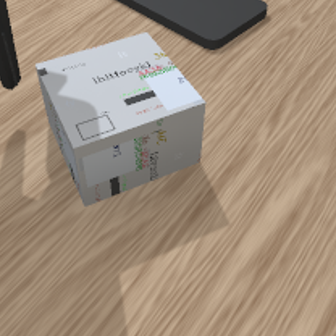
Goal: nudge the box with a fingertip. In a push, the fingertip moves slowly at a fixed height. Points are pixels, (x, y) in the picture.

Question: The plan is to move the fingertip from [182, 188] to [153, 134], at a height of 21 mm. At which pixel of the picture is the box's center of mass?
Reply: [118, 113]

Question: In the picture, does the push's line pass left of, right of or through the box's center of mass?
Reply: Right of it

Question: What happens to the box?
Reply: It slides, and turns counterclockwise by about 10° (seen from above).
